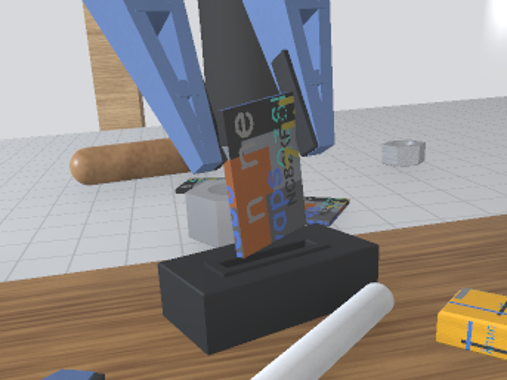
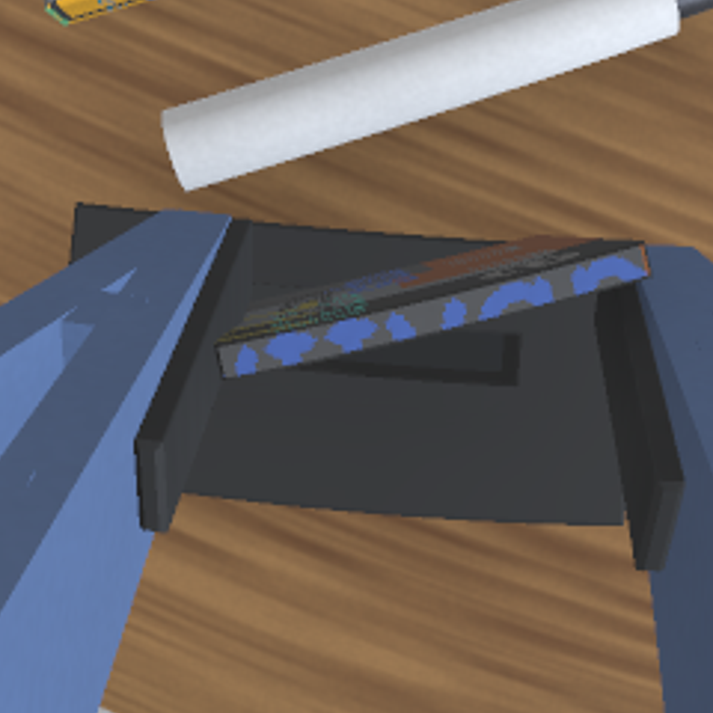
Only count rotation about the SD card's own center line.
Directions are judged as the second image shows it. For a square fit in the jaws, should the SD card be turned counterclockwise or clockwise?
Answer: clockwise
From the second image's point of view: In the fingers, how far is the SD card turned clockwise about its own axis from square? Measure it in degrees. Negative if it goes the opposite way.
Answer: -17.6
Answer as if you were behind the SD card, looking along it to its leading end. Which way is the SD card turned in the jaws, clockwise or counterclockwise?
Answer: counterclockwise
